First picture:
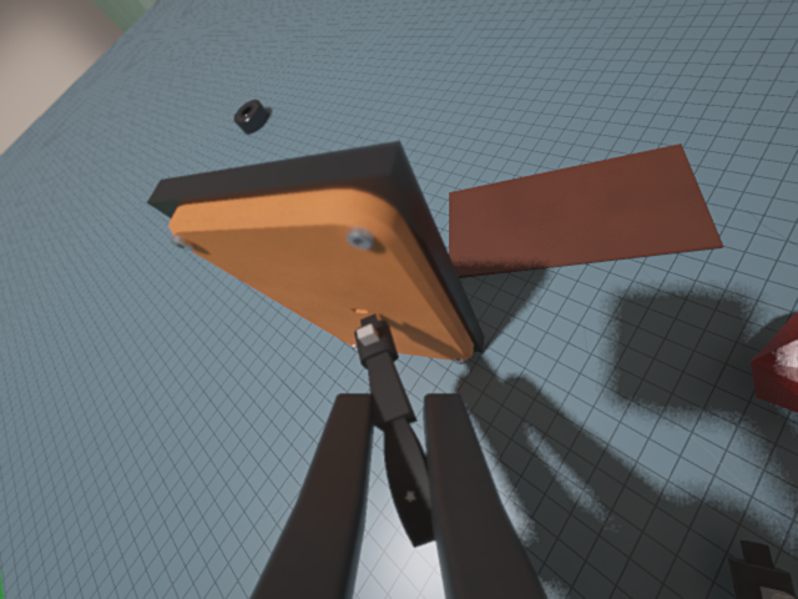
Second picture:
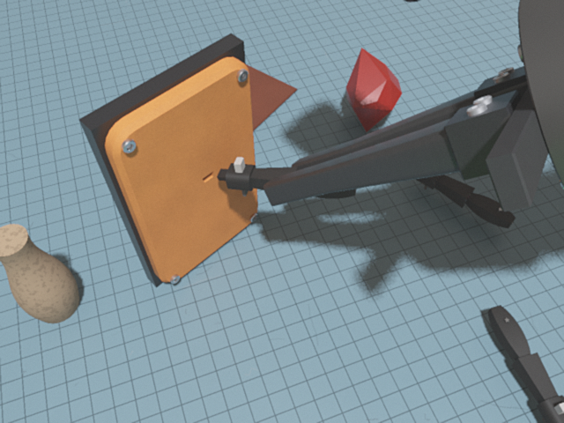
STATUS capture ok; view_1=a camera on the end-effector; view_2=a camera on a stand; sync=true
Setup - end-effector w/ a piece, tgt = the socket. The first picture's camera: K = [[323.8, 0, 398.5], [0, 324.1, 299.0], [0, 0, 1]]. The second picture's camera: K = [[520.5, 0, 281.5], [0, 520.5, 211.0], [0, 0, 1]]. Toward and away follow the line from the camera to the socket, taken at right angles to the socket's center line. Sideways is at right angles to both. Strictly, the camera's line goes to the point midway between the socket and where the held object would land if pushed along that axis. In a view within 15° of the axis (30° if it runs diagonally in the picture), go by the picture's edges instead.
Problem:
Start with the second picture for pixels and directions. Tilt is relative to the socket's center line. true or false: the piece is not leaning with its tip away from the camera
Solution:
true
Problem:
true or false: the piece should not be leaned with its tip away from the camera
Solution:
false
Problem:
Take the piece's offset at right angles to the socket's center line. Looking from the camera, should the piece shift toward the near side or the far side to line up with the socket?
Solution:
Near side
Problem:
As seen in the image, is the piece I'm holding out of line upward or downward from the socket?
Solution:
upward
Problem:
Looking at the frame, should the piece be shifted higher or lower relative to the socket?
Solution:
Lower
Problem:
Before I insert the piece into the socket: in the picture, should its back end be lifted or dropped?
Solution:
Dropped
